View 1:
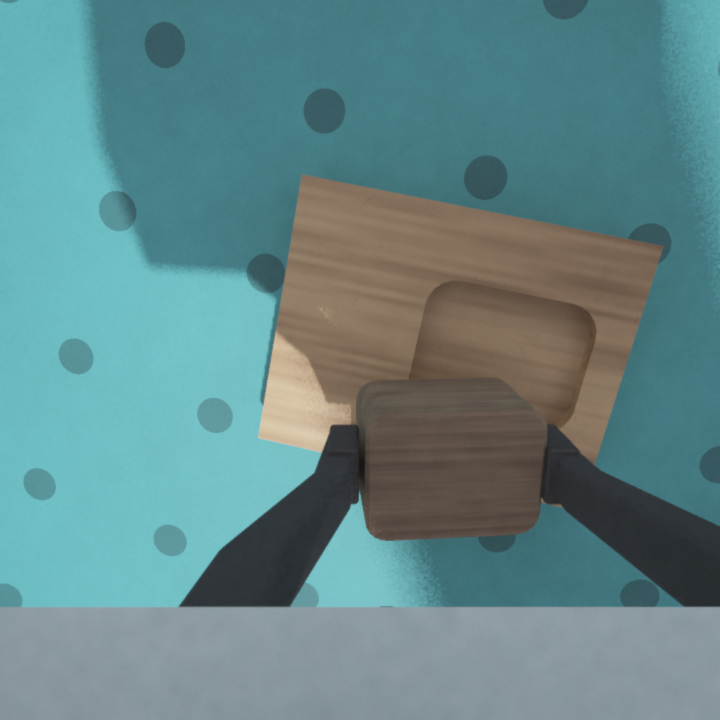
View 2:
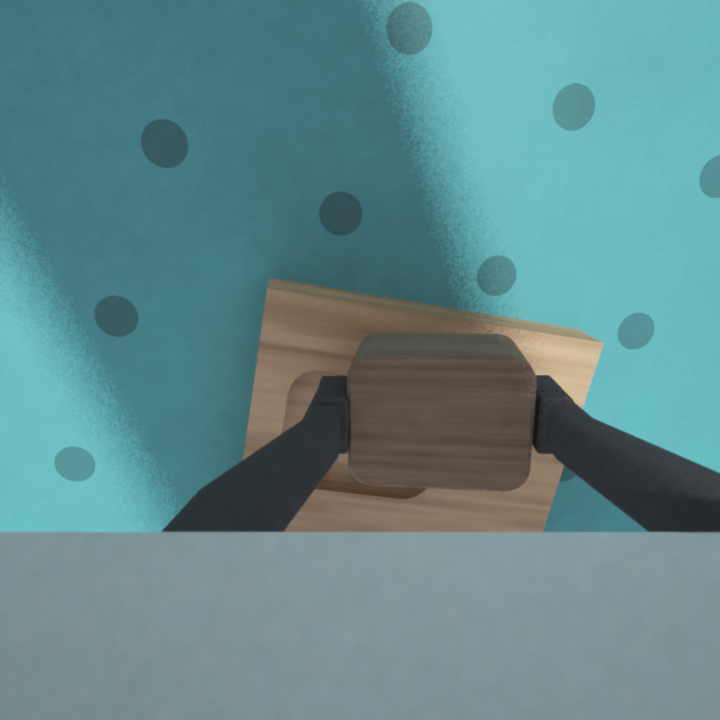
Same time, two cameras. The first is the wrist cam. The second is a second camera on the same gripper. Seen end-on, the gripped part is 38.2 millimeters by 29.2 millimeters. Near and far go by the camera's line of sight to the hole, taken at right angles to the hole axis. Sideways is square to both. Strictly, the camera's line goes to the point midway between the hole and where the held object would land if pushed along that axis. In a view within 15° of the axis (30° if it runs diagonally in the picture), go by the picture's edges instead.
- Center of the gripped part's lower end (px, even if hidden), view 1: [432, 433]
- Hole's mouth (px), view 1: [500, 358]
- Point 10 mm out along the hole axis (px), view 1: [505, 366]
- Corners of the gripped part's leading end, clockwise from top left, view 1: [359, 382], [507, 379], [500, 481], [359, 486]
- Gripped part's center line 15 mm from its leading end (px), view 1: [446, 459]
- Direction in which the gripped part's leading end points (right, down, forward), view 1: [-0.09, -0.26, 0.96]
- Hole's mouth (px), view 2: [362, 437]
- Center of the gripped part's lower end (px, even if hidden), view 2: [435, 390]
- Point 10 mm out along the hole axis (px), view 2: [366, 454]
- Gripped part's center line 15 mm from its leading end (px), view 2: [437, 411]
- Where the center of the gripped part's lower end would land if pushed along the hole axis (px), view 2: [426, 375]
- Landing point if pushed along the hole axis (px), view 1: [431, 419]
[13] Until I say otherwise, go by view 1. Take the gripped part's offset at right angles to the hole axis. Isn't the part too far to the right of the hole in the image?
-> No
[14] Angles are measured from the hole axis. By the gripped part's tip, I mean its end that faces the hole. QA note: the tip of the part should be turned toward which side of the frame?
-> Right
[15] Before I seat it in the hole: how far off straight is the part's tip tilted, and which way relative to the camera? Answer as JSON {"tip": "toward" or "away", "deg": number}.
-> {"tip": "toward", "deg": 6.2}
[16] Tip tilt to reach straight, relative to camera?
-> 6.2° away from the camera.
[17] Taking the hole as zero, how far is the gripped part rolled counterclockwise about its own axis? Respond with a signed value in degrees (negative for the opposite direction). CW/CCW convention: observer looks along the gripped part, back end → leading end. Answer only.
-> 11.1
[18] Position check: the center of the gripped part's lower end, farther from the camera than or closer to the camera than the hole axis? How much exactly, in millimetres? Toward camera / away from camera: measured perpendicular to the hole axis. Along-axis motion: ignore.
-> 11.4 mm farther
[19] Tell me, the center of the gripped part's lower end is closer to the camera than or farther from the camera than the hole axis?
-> Farther
